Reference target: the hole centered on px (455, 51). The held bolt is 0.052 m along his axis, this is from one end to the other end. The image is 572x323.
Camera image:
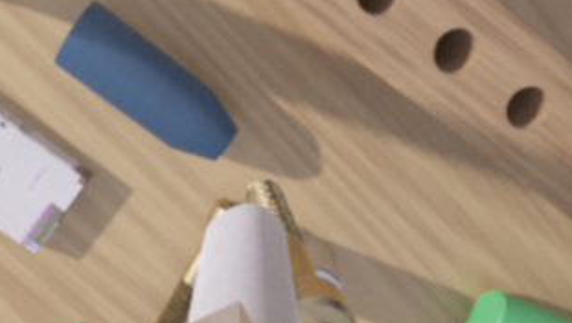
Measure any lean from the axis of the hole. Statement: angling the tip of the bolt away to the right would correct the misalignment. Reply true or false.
true

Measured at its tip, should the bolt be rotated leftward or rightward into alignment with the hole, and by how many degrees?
Rightward, 6.8°

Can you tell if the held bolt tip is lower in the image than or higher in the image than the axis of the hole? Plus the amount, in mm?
Lower, 26 mm

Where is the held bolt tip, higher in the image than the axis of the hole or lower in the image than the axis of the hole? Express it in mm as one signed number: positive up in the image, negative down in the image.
-26

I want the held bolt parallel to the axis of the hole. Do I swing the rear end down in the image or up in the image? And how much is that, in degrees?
Up, 4.2 degrees

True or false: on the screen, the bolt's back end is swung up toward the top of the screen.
False
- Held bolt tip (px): (263, 197)
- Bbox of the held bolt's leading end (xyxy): [244, 179, 282, 214]
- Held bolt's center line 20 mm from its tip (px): (278, 239)
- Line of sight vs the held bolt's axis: 22.8 degrees
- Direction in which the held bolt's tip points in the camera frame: [-0.11, -0.48, 0.87]
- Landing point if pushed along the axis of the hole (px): (262, 175)
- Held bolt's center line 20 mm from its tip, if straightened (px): (265, 231)
